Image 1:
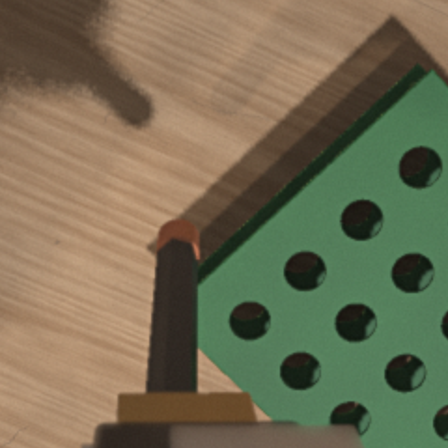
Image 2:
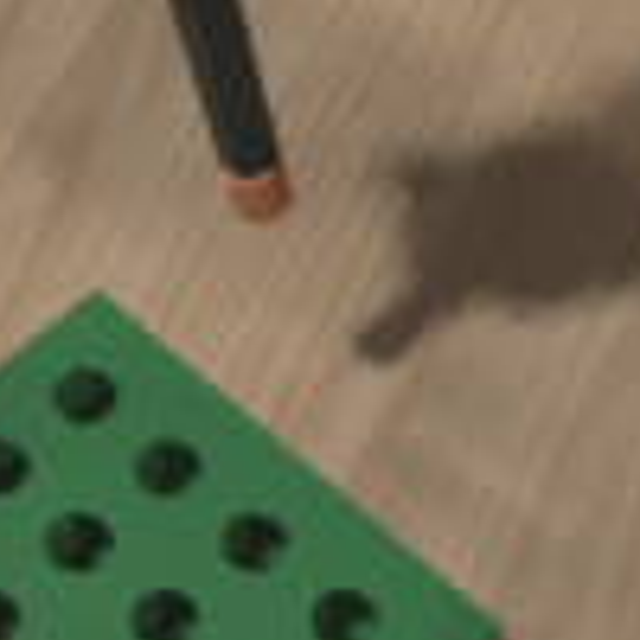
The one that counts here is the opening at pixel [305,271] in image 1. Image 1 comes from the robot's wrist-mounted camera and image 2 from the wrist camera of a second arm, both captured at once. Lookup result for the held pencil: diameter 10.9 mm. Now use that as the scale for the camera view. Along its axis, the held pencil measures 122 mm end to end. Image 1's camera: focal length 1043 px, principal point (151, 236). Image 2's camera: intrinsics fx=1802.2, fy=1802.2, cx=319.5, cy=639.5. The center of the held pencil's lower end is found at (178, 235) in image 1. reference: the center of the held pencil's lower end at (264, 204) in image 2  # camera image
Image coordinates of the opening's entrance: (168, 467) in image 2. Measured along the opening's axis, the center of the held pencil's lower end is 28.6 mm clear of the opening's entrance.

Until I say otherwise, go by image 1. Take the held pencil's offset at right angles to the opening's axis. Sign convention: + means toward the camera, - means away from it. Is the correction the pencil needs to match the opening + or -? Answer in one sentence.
The correction is -.
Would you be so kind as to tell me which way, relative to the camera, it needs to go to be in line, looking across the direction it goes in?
Away from the camera
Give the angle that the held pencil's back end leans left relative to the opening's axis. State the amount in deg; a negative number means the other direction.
3
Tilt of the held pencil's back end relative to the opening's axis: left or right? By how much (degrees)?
3° left
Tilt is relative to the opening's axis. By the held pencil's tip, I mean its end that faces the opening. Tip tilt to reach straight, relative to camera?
11° away from the camera.
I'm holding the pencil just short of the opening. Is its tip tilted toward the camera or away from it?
Toward the camera.
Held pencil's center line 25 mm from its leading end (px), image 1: (176, 280)
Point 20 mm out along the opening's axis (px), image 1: (313, 291)
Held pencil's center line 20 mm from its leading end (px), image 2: (241, 125)
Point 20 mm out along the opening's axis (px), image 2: (163, 405)
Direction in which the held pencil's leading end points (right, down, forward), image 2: [0.17, 0.45, 0.88]
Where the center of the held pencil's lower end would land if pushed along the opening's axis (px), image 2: (263, 303)
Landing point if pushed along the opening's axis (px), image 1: (179, 211)
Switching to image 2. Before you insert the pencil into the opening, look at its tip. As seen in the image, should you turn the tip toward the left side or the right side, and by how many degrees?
The left side, 11 degrees
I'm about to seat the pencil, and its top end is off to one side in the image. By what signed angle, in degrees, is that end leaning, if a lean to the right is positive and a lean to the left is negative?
-11°
